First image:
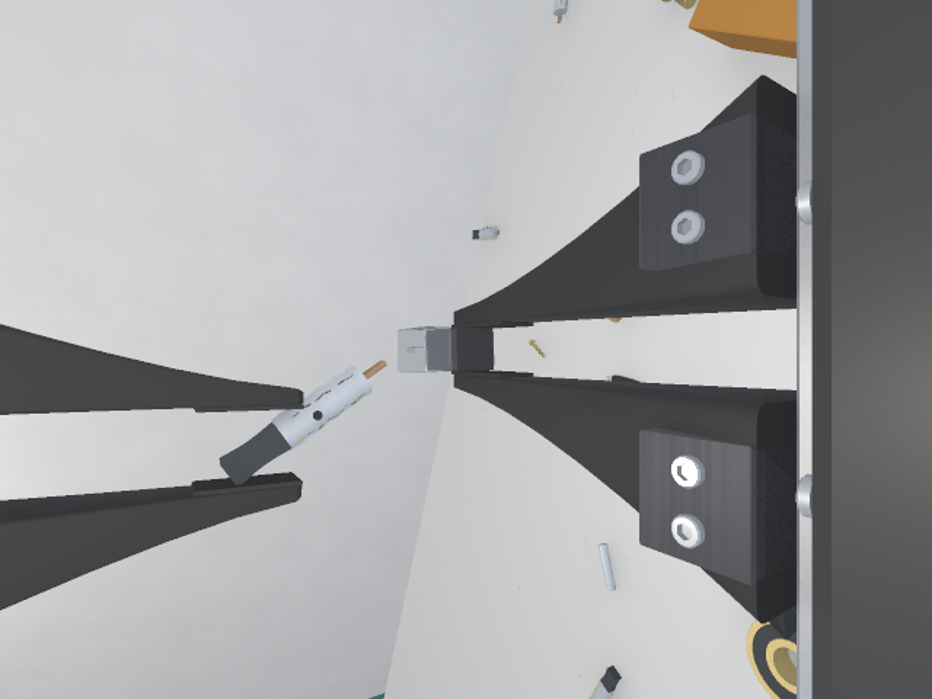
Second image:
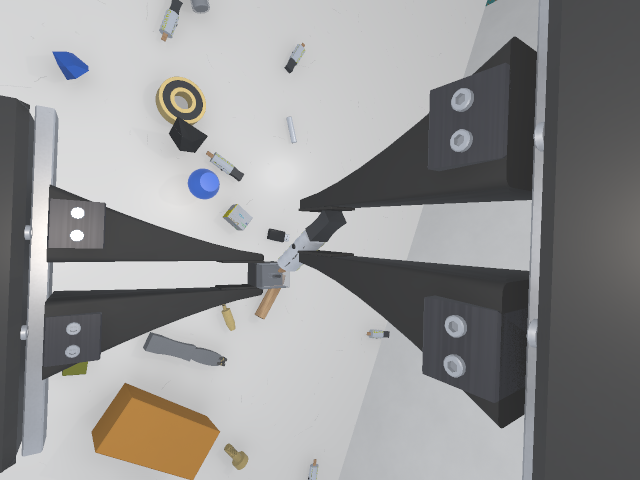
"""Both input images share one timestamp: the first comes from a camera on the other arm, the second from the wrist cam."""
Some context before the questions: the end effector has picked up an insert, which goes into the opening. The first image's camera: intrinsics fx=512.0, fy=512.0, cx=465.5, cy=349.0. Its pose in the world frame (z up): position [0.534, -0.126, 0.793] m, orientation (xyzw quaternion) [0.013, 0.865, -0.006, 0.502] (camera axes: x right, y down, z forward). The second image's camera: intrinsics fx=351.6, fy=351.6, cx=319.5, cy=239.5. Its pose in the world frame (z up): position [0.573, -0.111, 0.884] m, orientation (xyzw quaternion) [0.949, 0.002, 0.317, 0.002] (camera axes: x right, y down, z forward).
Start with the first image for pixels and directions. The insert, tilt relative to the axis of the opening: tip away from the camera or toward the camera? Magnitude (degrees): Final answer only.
11° toward

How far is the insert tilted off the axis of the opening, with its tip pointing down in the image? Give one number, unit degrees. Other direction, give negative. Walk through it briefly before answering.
Tip at (383, 362)
30 mm back along its center line: (277, 437)
If it were straight, that would be at (258, 365)
The difference has a component of 75.6 px down in the image
At about 4.55 px/mm, that's 75.6 / 4.55 = 16.6 mm
Its tail end leans asin(16.6 / 30) = 34° that way, so its tip points up in the image
So: -34

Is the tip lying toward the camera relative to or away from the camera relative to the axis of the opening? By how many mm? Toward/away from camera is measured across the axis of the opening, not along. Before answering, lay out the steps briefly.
The first image: tip at (383, 362), opening at (410, 349)
The second image: tip at (281, 271), opening at (276, 276)
Let g be the gap along the axis, d the offset away from the first image's camera, and s the offset downward in the first image
s ≈ 3.3 mm
In the first image it looks 6.7 mm out along the axis: 0.85 g + 0.52 d - 0.01 s = 6.7
In the second image it looks 1.5 mm out along the axis: 0.39 g + 0.89 d - 0.24 s = 1.5
Solving: g = 8.7 mm, d = -1.2 mm
So: 1.2 mm toward
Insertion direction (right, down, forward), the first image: [0.79, 0.00, 0.61]
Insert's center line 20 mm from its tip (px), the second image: (304, 247)
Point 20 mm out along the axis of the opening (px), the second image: (294, 280)
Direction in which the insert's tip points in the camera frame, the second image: [-0.55, 0.55, 0.64]
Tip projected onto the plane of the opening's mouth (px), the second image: (274, 269)
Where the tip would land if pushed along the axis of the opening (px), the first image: (412, 362)

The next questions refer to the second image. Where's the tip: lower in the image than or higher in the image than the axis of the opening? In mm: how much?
2.9 mm higher

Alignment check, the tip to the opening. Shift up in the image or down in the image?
Down

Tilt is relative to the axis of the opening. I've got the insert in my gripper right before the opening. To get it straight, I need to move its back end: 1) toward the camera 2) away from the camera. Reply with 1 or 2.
1

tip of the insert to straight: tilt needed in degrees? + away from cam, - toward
+2°
